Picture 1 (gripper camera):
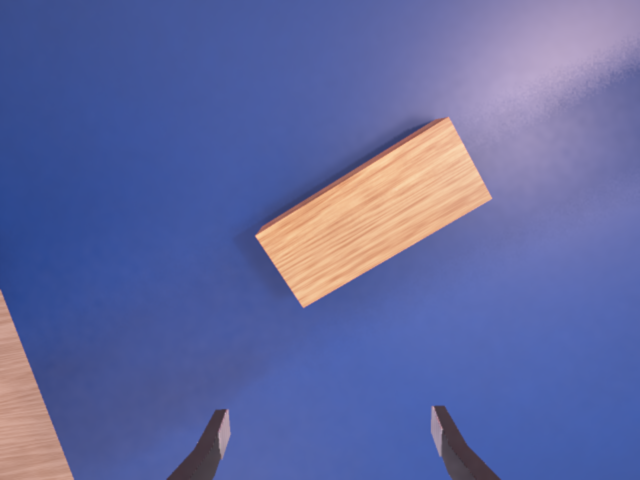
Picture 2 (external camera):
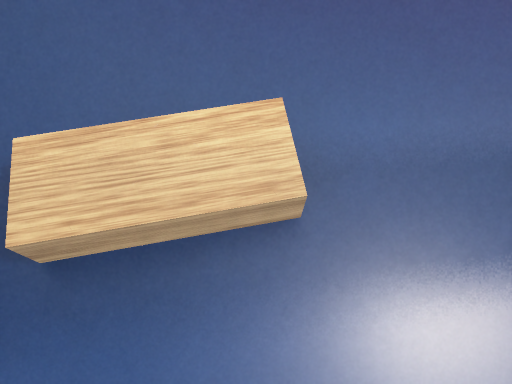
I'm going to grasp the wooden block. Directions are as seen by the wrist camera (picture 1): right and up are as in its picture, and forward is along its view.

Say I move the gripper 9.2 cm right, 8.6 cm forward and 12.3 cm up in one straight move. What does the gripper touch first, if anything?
The wooden block

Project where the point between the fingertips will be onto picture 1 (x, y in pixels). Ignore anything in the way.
[476, 161]

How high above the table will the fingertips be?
1.3 cm
